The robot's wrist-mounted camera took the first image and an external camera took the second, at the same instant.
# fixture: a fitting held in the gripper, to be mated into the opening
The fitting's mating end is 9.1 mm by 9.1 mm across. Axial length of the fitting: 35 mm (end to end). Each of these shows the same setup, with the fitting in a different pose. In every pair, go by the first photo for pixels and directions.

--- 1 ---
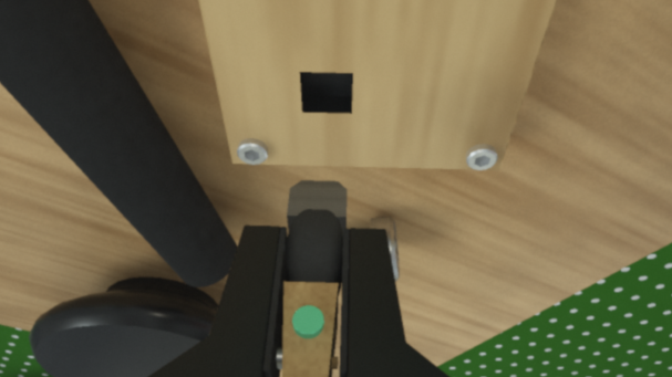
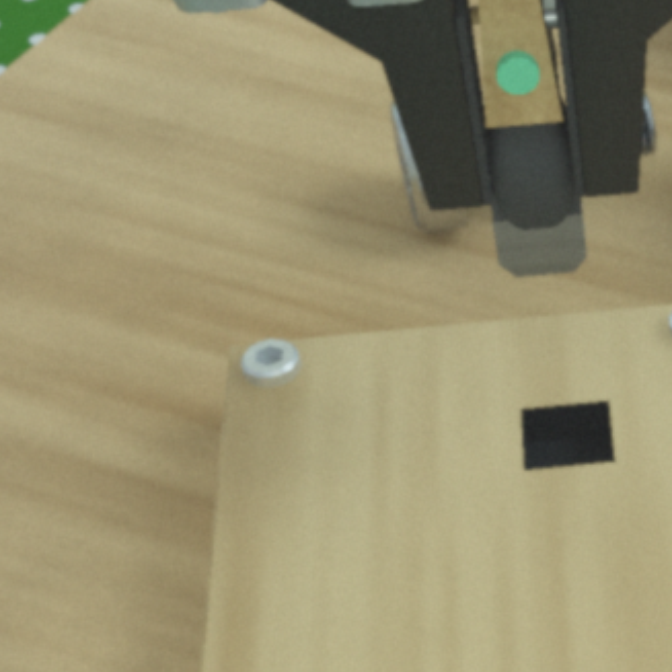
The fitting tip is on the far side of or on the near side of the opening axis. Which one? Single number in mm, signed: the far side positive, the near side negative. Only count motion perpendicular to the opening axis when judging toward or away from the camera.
0.0

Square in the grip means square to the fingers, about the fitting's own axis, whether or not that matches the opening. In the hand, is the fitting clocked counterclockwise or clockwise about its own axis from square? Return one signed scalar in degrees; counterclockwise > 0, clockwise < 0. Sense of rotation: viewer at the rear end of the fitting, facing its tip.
0
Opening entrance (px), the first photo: (326, 93)
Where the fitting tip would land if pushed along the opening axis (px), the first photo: (326, 93)
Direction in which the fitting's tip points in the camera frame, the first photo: [0.03, -0.75, 0.66]

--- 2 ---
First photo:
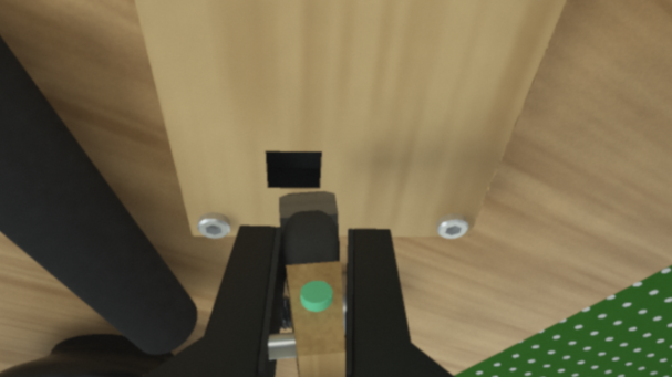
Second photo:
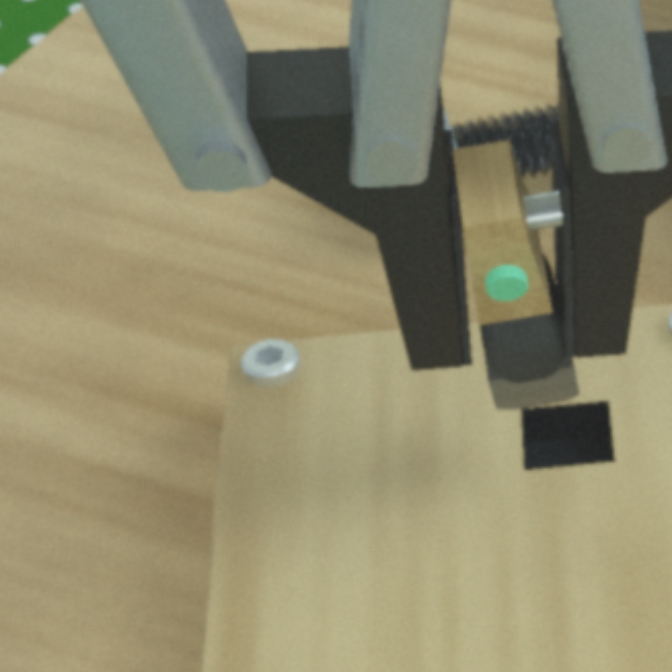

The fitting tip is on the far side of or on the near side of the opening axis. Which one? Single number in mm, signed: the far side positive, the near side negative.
-3.3

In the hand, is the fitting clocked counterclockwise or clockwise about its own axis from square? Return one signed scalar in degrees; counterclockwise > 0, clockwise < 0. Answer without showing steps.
1
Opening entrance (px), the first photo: (293, 170)
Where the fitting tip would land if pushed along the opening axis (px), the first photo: (307, 158)
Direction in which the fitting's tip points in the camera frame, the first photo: [-0.10, -0.56, 0.82]

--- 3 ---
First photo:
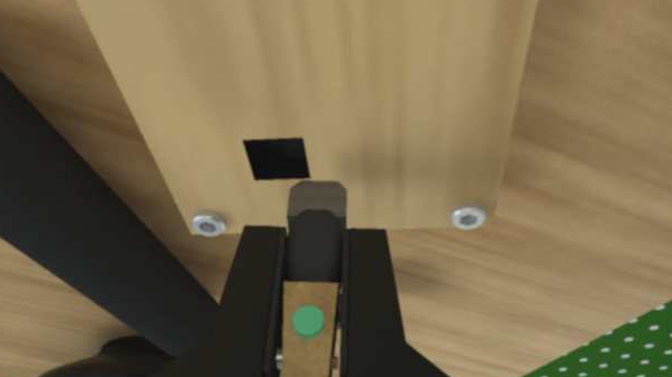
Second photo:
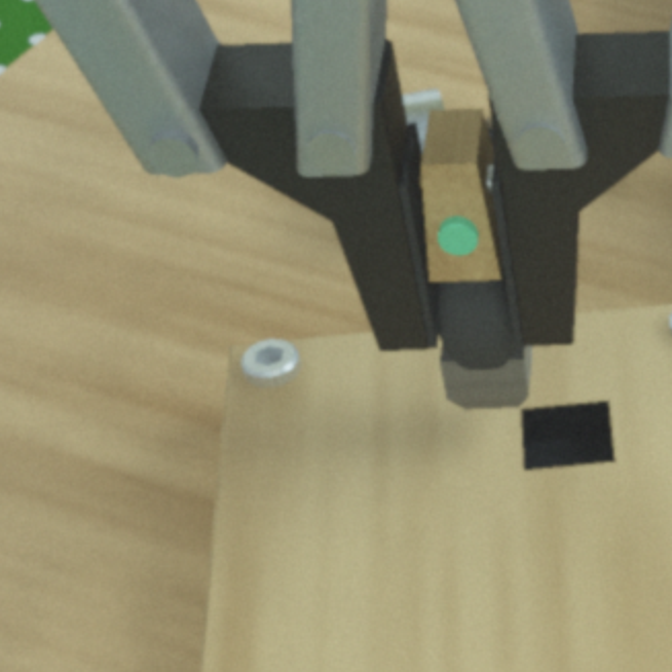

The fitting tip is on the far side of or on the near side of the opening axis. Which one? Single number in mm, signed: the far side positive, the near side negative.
0.1

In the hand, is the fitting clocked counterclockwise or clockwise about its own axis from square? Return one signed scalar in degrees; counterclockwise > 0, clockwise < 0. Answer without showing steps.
0
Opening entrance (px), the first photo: (277, 159)
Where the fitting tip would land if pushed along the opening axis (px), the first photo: (321, 165)
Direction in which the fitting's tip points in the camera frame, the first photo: [0.03, -0.75, 0.66]

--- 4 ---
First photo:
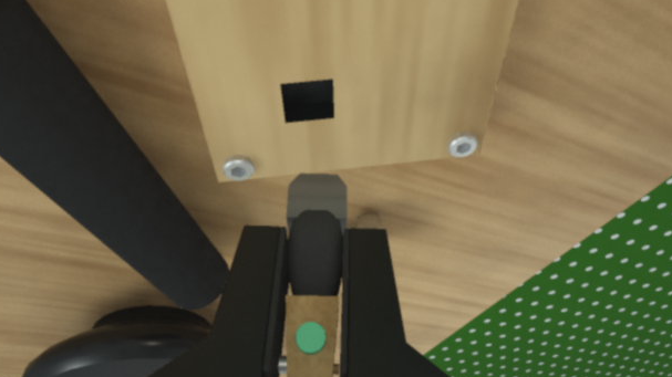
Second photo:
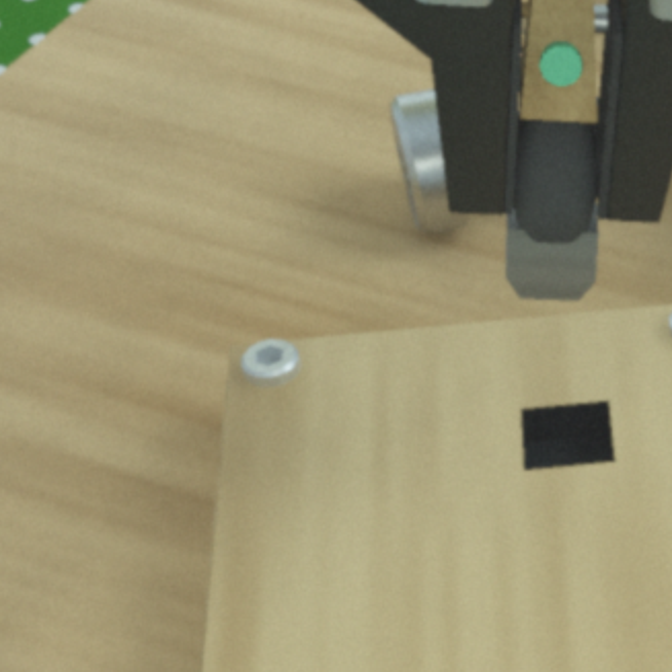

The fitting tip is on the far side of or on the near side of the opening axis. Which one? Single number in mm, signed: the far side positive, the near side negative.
-4.3

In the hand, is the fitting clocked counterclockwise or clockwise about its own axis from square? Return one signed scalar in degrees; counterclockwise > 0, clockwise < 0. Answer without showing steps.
-1
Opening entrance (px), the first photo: (308, 101)
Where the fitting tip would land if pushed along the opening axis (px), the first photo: (305, 85)
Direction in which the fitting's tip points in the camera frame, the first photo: [0.02, -0.87, 0.49]

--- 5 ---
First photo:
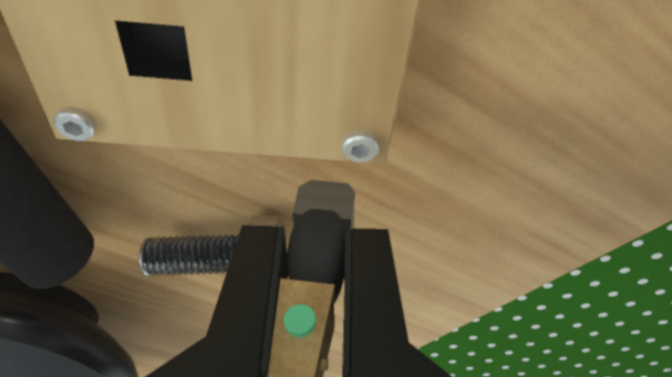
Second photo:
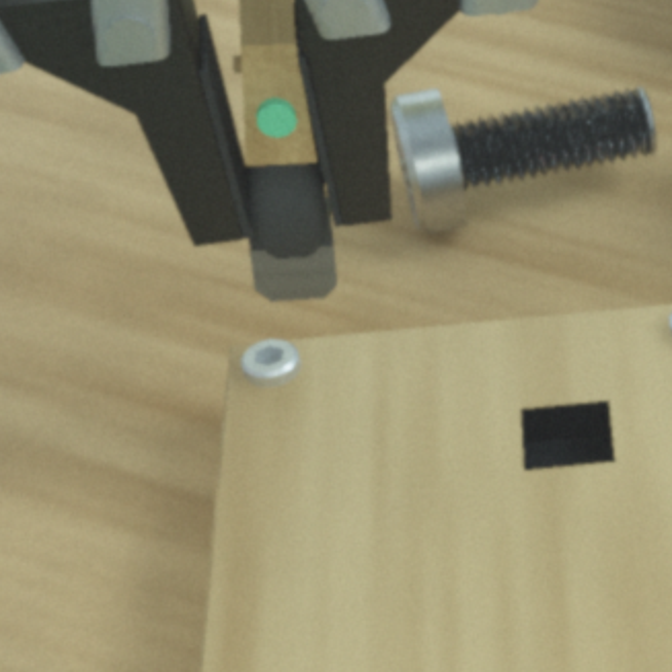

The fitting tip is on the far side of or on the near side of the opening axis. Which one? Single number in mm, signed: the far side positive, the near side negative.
11.1

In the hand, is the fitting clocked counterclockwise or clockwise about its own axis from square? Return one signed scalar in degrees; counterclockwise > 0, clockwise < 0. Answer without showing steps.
0
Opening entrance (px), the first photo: (155, 52)
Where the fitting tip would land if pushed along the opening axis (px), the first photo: (332, 143)
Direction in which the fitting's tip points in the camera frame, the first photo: [0.13, -0.74, 0.66]
